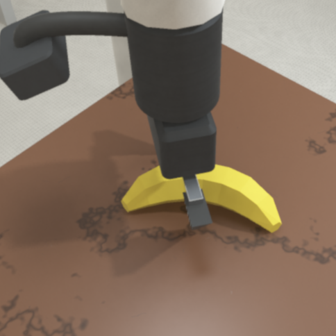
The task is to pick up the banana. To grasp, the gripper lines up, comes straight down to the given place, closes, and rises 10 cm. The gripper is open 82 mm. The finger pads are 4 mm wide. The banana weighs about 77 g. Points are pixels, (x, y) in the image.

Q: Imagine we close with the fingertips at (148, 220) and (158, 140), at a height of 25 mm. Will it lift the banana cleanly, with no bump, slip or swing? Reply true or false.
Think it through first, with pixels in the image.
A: Way in: clear.
The fingers overlap it by 4 mm from their tips.
They meet a corner or a slope.
That's too steep for friction to hold.
Answer: false
